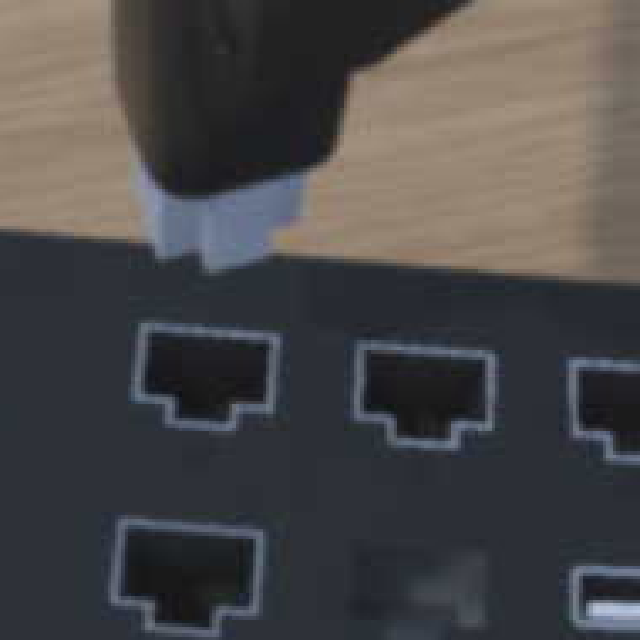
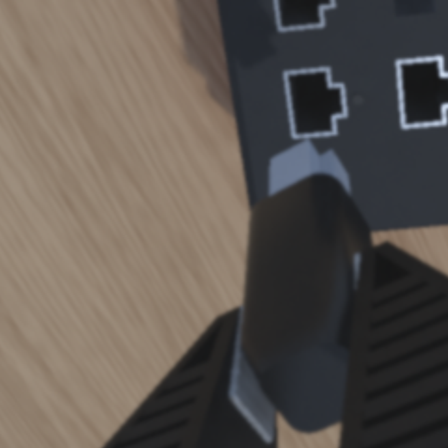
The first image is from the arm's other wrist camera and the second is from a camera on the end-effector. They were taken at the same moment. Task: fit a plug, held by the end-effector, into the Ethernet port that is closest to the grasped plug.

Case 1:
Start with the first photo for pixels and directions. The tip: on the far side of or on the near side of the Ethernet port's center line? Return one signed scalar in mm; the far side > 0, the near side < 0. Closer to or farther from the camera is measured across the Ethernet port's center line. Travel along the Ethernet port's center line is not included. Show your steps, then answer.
The first photo: tip at (216, 207), Ethernet port at (206, 367)
The second photo: tip at (308, 178), Ethernet port at (310, 103)
Let g be the gap along the axis, d the offset away from the first photo's camera, and s the offset to the right in the first photo
s ≈ 0.0 mm
In the first photo it looks 12.8 mm out along the axis: 0.44 g + 0.9 d = 12.8
In the second photo it looks 0.2 mm across the axis (right is positive): -0.98 d - 0.19 s = 0.2
Solving: g = 29.5 mm, d = -0.2 mm
Answer: -0.2
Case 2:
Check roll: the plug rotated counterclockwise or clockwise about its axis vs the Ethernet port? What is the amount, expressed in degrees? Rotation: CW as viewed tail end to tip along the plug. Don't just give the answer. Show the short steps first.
Across its tip, its midline runs from (146, 226) to (284, 189)
Matched to the Ethernet port, that would run from (143, 200) to (288, 214)
So it's rolled about 23° counterclockwise
Answer: counterclockwise, 23°
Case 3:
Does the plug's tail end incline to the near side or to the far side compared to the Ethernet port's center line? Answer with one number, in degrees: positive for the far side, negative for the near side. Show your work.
Tip at (216, 207)
10 mm back along its center line: (222, 142)
If it were straight, that would be at (220, 137)
The difference has a component of 5.2 px to the near side
At about 11.09 px/mm, that's 5.2 / 11.09 = 0.5 mm
Its tail end leans asin(0.5 / 10) = 3° that way, so its tip points to the far side
Answer: -3
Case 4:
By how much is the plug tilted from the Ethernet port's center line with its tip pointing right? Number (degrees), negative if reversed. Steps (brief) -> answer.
Tip at (216, 207)
10 mm back along its center line: (222, 142)
If it were straight, that would be at (220, 137)
The difference has a component of 2.1 px right
At about 13.38 px/mm, that's 2.1 / 13.38 = 0.2 mm
Its tail end leans asin(0.2 / 10) = 1° that way, so its tip points left
Answer: -1
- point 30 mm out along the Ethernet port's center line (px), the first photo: (216, 200)
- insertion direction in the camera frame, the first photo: [-0.04, 0.51, 0.86]
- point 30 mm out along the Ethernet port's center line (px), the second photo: (306, 180)
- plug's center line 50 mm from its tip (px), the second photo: (317, 385)
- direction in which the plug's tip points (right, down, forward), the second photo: [0.02, -0.40, 0.92]
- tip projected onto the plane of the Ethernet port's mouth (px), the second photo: (312, 103)
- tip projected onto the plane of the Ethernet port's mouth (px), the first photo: (206, 369)
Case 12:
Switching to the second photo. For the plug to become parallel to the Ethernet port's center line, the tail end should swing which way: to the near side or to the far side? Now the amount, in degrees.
far side, 1°
